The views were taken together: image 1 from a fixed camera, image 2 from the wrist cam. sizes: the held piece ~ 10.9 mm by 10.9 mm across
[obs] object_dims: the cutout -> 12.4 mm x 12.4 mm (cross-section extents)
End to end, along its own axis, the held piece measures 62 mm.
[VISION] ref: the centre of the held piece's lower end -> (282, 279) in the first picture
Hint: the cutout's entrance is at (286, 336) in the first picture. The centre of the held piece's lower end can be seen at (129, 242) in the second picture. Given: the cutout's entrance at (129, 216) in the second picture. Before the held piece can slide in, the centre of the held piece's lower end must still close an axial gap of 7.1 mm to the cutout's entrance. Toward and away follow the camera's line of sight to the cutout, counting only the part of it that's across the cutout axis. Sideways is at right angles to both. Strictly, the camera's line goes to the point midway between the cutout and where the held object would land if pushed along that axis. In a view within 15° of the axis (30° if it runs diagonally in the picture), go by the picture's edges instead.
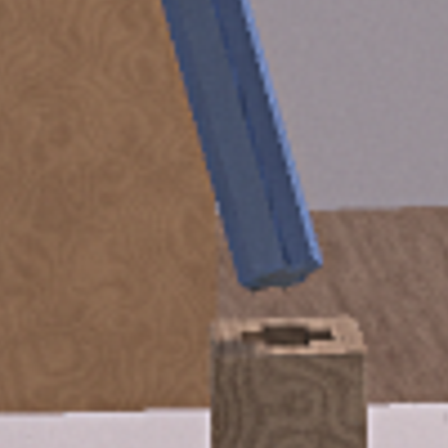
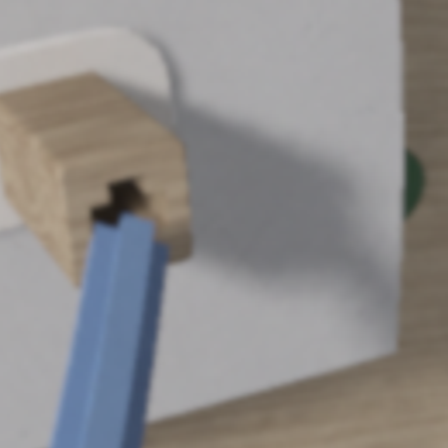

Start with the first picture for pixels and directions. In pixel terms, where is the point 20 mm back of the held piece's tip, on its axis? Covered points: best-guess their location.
(244, 142)

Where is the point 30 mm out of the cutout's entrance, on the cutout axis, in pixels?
(284, 116)

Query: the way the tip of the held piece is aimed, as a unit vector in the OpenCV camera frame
[0.25, 0.95, -0.19]

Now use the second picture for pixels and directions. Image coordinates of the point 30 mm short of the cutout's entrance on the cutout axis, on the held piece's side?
(218, 312)

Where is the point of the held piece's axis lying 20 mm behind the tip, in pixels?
(113, 344)

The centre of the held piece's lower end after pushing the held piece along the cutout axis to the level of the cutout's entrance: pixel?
(111, 222)

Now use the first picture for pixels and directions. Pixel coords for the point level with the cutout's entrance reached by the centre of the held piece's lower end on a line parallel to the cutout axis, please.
(283, 330)

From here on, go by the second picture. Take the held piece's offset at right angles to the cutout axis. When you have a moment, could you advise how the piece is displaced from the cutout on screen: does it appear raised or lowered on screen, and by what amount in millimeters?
Lowered, 2.6 mm

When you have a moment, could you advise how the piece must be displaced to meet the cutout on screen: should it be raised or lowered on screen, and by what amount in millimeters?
Raised, 2.6 mm

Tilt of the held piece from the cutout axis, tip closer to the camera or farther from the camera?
Farther

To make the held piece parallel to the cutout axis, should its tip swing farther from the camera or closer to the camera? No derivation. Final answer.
Closer

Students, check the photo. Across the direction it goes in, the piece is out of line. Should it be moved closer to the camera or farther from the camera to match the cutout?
Farther

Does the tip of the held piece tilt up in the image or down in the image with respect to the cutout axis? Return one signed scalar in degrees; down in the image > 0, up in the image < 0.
-32

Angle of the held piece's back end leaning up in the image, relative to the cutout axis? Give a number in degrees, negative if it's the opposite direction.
-32

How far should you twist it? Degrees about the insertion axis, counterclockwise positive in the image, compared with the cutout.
+17
